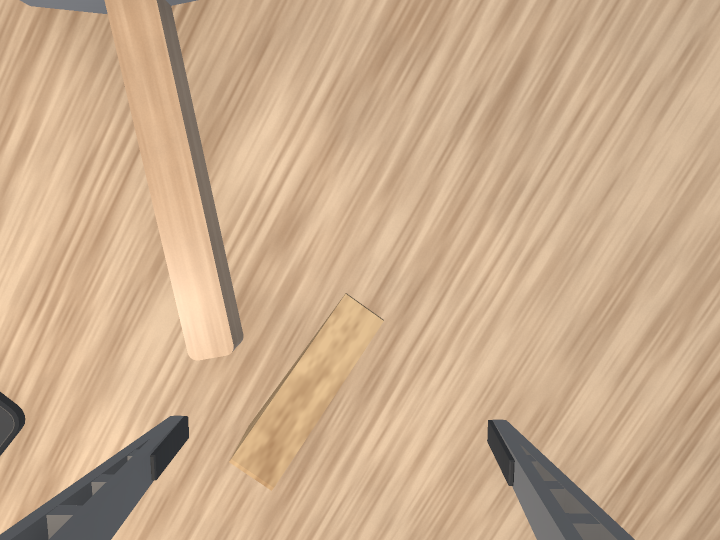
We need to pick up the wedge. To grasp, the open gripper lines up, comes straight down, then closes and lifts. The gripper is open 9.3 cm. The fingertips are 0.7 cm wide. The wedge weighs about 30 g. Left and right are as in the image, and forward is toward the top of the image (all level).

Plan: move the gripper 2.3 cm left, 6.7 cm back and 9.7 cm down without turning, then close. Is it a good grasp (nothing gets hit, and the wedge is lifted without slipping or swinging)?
No
